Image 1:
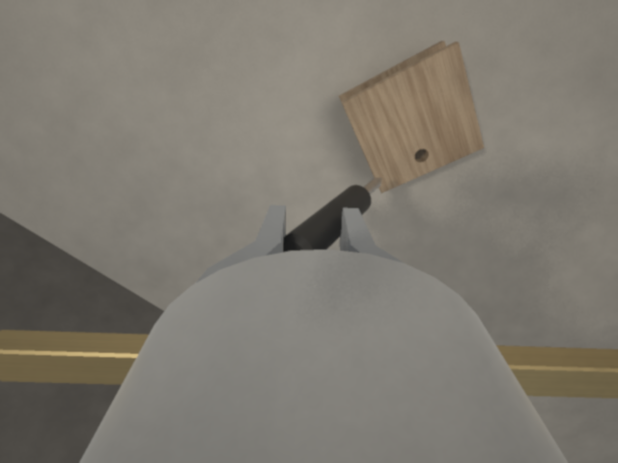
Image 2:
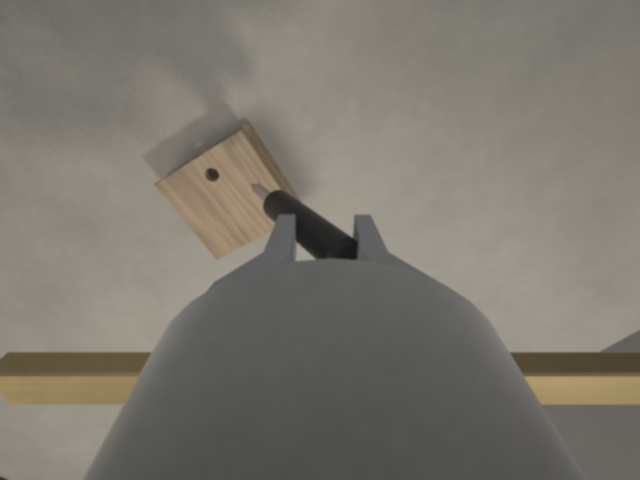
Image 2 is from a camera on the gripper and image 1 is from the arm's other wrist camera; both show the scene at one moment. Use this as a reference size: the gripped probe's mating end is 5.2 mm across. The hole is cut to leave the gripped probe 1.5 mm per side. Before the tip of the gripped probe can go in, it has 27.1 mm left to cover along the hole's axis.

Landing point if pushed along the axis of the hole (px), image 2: x=259, y=167
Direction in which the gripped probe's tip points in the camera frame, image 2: [-0.52, -0.41, 0.75]

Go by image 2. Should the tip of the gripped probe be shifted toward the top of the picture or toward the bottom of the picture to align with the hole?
Down
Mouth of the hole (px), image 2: x=211, y=174
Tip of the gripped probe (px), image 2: x=251, y=184
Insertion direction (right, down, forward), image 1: [0.00, -0.52, 0.86]
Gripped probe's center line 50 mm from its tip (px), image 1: x=337, y=216
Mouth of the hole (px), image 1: x=421, y=155
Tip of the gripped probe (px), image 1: x=381, y=178

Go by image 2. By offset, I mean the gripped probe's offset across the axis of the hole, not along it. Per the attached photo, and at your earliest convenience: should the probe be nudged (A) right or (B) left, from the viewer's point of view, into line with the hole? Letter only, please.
B

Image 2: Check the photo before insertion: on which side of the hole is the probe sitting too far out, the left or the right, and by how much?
The right, 27.8 mm

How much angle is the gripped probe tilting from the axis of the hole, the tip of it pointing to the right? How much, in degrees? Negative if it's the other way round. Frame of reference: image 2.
-31.0
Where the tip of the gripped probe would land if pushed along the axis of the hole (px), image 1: x=372, y=160
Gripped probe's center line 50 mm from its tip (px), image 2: x=298, y=221
